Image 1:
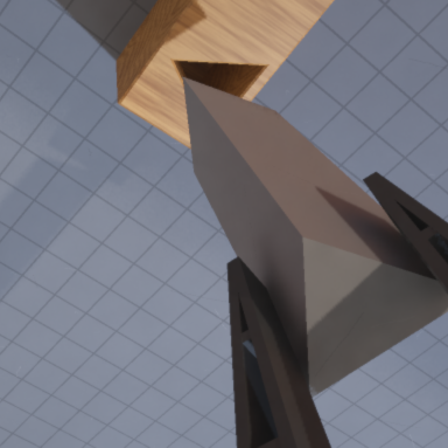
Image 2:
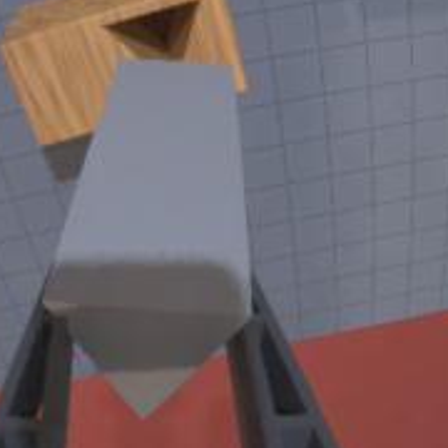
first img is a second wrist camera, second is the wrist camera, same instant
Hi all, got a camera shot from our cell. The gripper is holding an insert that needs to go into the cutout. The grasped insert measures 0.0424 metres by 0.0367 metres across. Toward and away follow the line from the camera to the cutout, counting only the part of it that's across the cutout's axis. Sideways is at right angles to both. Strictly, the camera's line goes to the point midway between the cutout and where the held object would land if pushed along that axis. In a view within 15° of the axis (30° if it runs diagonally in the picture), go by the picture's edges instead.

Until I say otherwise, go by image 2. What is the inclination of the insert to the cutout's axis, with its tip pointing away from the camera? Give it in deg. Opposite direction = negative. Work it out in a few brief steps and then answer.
If it were straight, the insert would be seen about 23° from end-on
It's seen about 24° from end-on
Its rear end leans 24 - 23 = 1° away from the camera, so its tip points toward the camera
Answer: -1

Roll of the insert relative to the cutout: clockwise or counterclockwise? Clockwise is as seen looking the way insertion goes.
Clockwise

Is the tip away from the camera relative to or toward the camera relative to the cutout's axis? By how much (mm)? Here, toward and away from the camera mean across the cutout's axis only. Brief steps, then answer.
Image 2: tip at (174, 90), cutout at (159, 39)
Image 1: tip at (217, 120), cutout at (215, 88)
Let g be the gap along the axis, d the offset away from image 2's camera, and s the offset to the right in image 2
s ≈ 2.3 mm
In image 2 it looks 20.1 mm out along the axis: 0.31 g + 0.95 d - 0.01 s = 20.1
In image 1 it looks 12.4 mm out along the axis: 0.38 g - 0.85 d + 0.36 s = 12.4
Solving: g = 45.0 mm, d = 6.5 mm
Answer: Away, 6.5 mm

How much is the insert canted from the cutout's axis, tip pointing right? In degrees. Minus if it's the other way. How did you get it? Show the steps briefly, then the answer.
Tip at (174, 90)
50 mm back along its center line: (167, 155)
If it were straight, that would be at (185, 151)
The difference has a component of 18.3 px left
At about 3.2 px/mm, that's 18.3 / 3.2 = 5.7 mm
Its rear end leans asin(5.7 / 50) = 7° that way, so its tip points right
Answer: 7
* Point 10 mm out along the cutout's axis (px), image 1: (219, 96)
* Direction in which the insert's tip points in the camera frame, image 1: [-0.06, -0.38, 0.92]
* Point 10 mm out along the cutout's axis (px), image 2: (160, 46)
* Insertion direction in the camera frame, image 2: [0.00, -0.61, 0.79]
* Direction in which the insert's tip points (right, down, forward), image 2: [0.11, -0.63, 0.77]
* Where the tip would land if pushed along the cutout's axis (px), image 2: (166, 52)
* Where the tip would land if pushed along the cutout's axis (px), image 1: (202, 83)
